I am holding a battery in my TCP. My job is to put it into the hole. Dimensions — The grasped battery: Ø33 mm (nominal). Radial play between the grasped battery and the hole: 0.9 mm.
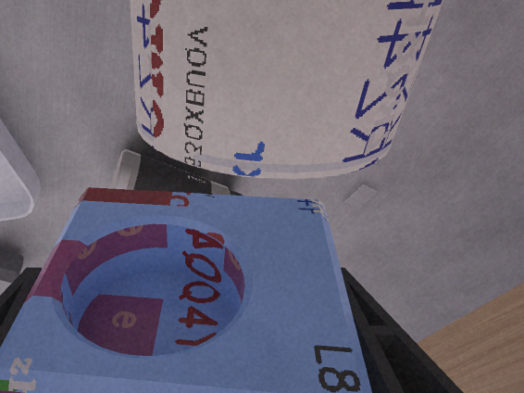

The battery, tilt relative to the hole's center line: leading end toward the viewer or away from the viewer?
toward

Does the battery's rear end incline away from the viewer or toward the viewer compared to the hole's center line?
away

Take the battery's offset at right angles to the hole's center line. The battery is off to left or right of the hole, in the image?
Right
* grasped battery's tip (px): (259, 126)
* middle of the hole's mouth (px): (153, 274)
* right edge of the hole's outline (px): (245, 275)
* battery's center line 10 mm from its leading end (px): (271, 41)
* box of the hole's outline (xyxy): [59, 219, 244, 350]
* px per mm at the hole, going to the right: 5.3
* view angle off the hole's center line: 46 deg
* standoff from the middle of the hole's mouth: 28.7 mm
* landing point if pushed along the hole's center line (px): (239, 277)
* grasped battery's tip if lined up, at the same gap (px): (139, 124)
